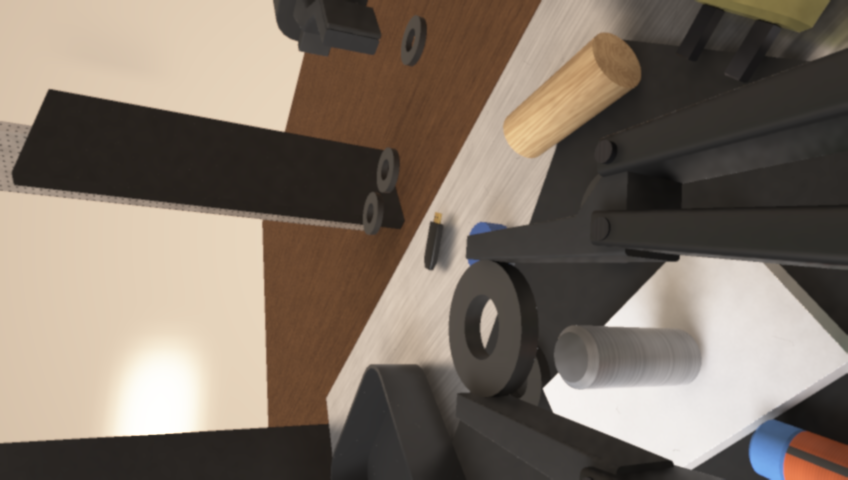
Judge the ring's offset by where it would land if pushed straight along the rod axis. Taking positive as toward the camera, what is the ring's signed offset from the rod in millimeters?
-11 mm

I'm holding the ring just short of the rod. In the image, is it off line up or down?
up

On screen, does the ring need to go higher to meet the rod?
No

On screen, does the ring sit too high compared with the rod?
Yes
